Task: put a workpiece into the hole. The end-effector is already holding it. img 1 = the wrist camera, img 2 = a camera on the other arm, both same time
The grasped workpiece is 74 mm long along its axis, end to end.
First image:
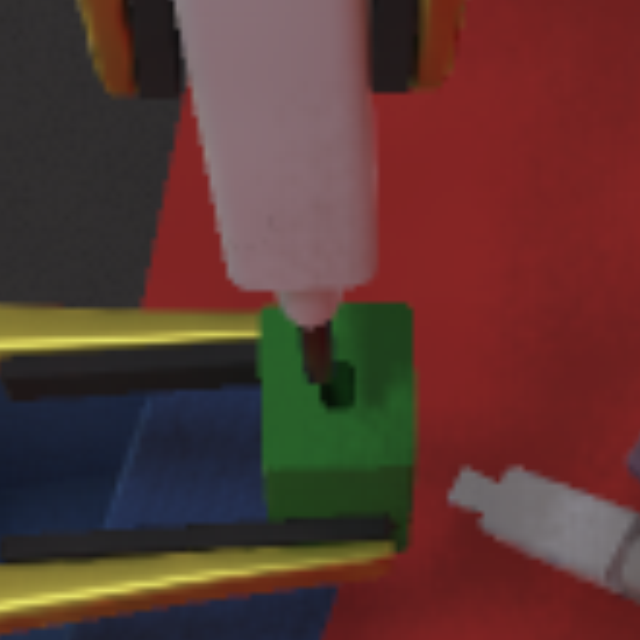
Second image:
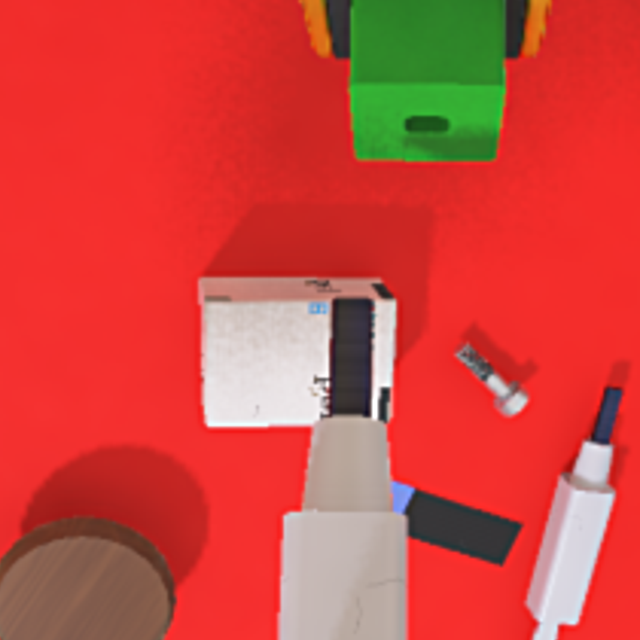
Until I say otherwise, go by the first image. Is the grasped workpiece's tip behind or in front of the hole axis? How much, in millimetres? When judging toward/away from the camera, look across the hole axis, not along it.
in front, 7 mm

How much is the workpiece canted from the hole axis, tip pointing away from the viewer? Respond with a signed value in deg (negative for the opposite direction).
0

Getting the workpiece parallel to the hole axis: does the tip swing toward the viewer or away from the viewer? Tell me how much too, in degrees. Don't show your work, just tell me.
0°

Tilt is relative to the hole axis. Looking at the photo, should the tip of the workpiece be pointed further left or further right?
It should be pointed further left.

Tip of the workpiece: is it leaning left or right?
Right.

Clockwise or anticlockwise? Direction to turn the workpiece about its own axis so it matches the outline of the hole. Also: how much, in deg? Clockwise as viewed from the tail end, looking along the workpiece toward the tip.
Unclear from this view: somewhere between 22° clockwise and 7° anticlockwise. A closer look or another angle would help.

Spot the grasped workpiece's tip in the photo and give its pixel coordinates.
(319, 359)

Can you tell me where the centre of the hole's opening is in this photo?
(337, 385)

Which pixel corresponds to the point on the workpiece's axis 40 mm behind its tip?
(284, 75)

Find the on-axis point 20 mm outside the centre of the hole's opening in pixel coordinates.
(337, 279)

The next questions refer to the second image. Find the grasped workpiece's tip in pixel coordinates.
(352, 302)

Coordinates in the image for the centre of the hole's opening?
(426, 124)

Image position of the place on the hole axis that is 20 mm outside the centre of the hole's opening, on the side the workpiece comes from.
(426, 299)

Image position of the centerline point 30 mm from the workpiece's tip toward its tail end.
(345, 602)

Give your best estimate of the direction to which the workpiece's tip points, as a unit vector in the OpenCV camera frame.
[0.00, -0.95, 0.31]

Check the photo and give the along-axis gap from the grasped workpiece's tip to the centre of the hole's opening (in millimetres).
21 mm

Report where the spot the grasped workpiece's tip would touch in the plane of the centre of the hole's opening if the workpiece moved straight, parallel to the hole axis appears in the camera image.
(356, 115)

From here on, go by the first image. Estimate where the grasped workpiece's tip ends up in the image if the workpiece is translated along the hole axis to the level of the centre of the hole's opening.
(321, 463)
